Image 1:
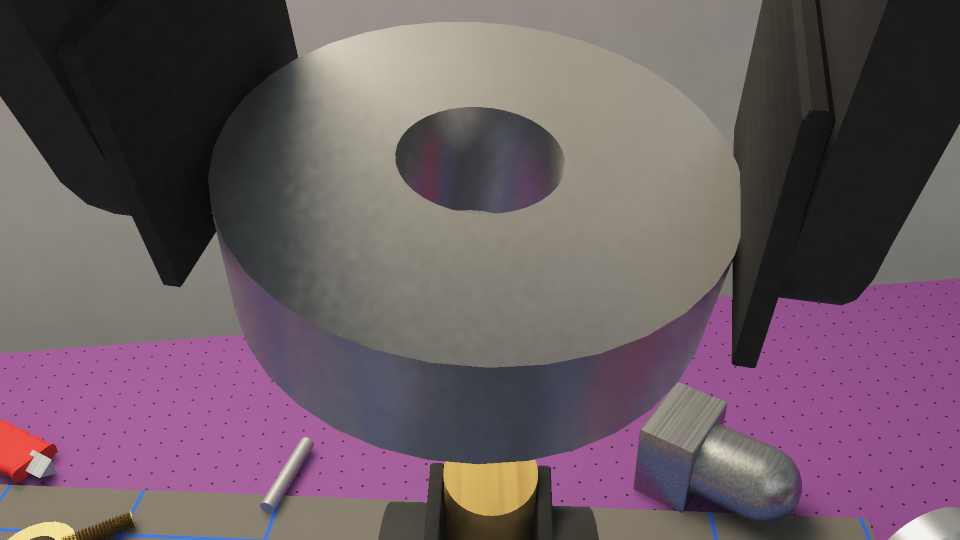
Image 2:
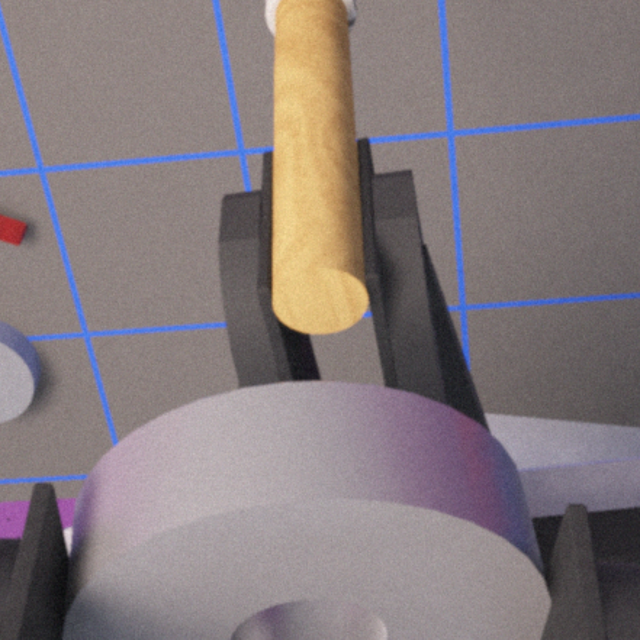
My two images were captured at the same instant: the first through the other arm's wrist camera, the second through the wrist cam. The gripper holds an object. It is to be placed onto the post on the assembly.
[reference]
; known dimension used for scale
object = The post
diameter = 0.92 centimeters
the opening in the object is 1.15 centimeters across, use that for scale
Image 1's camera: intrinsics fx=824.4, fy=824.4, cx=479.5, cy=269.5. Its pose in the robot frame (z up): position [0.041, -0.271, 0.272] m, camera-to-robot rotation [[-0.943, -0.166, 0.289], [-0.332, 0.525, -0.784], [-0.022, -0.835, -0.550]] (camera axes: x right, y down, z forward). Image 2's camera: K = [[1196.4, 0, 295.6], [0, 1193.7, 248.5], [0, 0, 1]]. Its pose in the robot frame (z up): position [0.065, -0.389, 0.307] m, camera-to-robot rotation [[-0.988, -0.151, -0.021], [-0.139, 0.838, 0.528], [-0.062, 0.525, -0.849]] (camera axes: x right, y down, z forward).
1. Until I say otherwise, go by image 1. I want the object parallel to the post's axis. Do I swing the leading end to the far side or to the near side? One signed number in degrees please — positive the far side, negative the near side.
-0.1

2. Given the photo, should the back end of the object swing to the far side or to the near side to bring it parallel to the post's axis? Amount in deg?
Far side, 0.1°

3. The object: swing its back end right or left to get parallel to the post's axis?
Left

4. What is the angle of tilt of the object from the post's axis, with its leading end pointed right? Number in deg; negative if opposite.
-3.0

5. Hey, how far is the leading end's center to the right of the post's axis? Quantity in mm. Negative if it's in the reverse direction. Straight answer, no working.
-1.8

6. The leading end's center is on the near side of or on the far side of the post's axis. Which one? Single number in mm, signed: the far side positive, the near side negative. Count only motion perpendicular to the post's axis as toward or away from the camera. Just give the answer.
2.6

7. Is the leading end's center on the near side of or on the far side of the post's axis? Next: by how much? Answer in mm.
Far side, 2.6 mm
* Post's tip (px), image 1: x=490, y=472
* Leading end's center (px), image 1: x=472, y=260
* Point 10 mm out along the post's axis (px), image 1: x=492, y=413
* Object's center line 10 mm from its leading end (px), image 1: x=480, y=157
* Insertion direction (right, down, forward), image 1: [-0.01, 0.70, 0.72]
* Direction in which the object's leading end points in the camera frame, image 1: [-0.06, 0.69, 0.72]
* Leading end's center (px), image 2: x=300, y=524
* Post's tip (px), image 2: x=320, y=301
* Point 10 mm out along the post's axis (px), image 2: x=322, y=381
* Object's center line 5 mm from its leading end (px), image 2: x=304, y=579
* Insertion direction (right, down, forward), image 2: [-0.01, -0.69, 0.72]
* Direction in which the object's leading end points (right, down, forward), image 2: [-0.06, -0.68, 0.73]
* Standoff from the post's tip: 26.5 mm
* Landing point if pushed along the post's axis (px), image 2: x=297, y=285
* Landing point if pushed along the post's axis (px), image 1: x=472, y=448

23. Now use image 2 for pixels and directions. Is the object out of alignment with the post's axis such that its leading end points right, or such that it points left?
Left
